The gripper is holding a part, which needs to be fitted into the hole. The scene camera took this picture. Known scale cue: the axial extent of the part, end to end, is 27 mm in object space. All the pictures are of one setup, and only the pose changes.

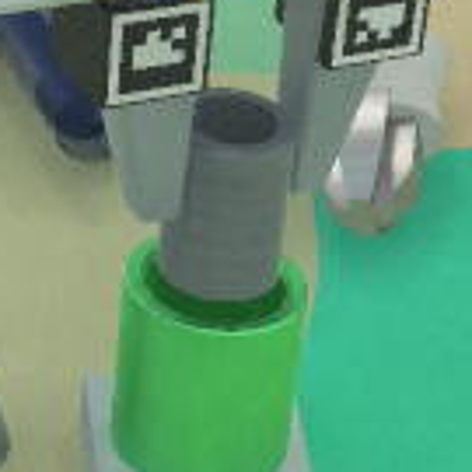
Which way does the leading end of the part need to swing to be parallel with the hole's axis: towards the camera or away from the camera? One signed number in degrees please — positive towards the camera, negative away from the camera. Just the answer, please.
0

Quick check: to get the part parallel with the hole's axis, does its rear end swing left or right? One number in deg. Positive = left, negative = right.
0

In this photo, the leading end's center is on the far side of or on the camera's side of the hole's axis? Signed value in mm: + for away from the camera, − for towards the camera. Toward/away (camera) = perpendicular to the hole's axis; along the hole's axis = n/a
0.0

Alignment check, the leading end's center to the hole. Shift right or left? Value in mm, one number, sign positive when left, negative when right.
0.0
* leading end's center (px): (218, 265)
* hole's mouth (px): (216, 278)

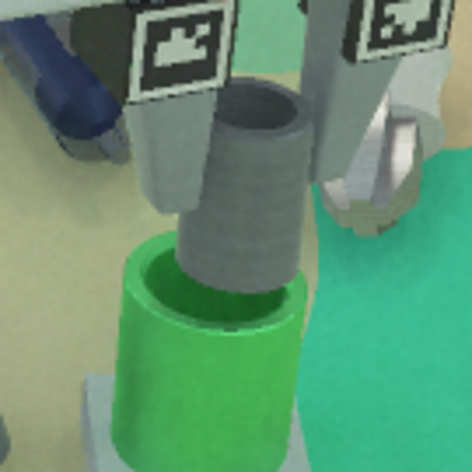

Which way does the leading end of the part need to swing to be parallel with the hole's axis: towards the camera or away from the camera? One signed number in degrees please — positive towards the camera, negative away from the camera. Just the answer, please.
-3

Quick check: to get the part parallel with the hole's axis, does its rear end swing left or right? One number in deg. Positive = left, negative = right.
-1

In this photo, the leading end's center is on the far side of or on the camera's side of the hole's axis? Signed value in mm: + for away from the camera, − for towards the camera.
-5.3

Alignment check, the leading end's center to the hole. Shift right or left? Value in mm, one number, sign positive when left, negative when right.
2.9
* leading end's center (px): (237, 259)
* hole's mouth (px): (216, 278)

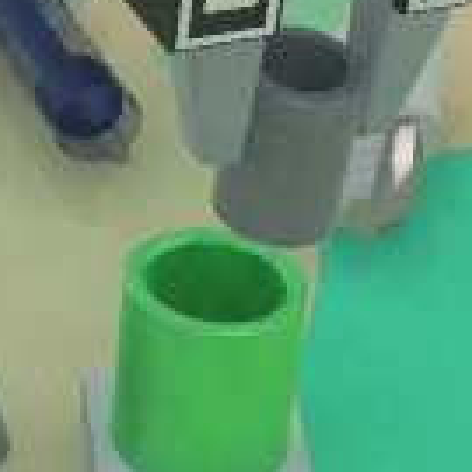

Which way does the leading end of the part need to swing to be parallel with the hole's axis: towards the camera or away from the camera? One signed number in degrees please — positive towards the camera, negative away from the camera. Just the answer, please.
5

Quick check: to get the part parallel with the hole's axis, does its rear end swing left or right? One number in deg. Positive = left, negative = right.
3

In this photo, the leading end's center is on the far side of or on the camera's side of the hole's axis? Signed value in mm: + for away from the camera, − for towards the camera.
-11.5

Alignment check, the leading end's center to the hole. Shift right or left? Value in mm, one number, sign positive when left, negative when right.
7.5
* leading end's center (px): (275, 206)
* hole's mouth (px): (216, 278)

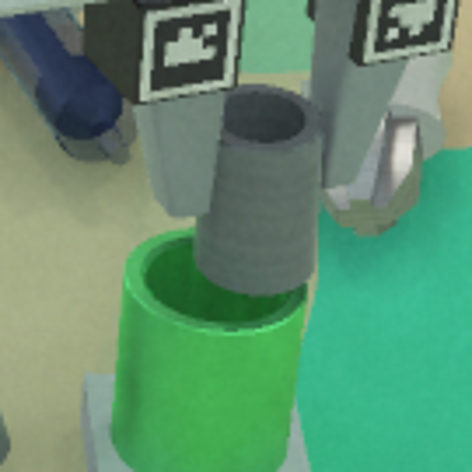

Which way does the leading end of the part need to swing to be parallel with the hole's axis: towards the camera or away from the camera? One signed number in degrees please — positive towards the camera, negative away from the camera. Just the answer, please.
2

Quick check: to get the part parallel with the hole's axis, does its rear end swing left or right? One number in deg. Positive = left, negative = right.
-3

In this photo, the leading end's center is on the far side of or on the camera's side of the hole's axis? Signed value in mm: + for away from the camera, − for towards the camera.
4.3

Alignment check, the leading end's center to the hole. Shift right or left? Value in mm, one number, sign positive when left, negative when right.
5.6
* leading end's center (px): (255, 258)
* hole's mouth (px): (216, 278)

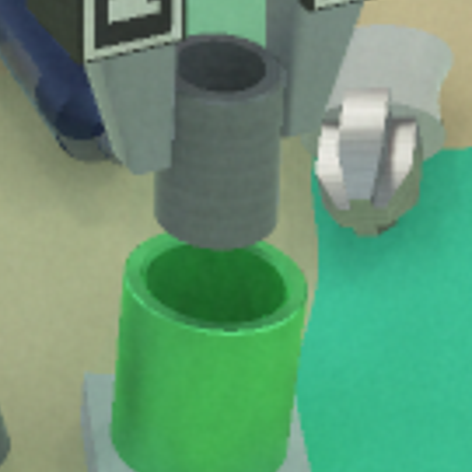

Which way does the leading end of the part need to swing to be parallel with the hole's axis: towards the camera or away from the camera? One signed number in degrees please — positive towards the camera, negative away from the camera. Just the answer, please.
2

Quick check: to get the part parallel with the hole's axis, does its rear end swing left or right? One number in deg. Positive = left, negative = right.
-3

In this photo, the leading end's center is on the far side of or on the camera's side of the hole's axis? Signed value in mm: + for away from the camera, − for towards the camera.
1.8

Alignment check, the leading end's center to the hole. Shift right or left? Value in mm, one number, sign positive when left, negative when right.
-1.2
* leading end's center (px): (216, 212)
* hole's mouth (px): (216, 278)

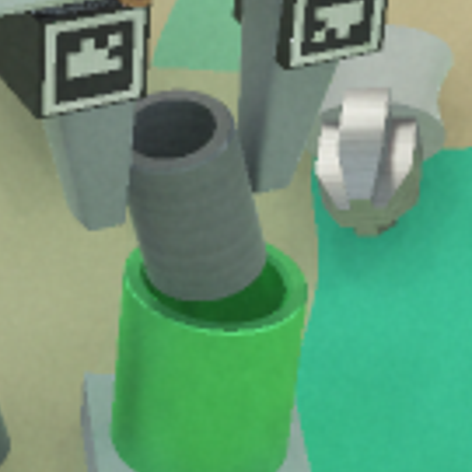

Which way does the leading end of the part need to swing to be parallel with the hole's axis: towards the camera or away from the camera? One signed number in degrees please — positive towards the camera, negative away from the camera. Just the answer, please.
9

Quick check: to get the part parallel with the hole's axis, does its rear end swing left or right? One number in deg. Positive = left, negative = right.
-15

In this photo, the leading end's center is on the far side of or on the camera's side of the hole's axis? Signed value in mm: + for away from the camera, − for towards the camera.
0.7

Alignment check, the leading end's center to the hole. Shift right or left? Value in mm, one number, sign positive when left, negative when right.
-1.9
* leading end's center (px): (206, 258)
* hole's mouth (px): (216, 278)

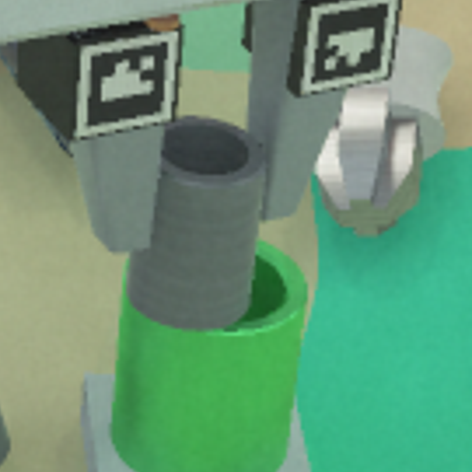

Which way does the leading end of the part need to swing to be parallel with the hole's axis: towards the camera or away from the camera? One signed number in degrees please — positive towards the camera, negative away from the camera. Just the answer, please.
0

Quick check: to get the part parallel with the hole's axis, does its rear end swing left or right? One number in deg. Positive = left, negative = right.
0

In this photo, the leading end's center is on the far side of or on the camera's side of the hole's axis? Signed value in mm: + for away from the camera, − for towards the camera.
-5.4

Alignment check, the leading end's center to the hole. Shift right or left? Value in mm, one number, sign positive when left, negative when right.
-4.1
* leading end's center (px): (187, 293)
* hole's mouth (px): (216, 278)

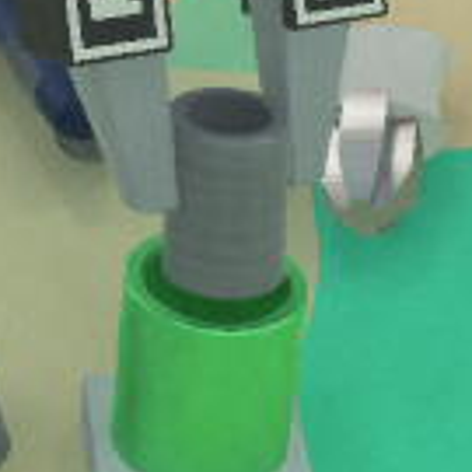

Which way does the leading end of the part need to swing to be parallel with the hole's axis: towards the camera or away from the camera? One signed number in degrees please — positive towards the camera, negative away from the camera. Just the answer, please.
-6

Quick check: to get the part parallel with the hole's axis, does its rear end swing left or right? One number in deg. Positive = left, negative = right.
-4

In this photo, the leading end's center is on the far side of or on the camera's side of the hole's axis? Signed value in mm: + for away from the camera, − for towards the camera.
0.8

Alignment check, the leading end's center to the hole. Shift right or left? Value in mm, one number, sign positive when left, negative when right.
0.9
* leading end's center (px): (223, 268)
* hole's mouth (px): (216, 278)
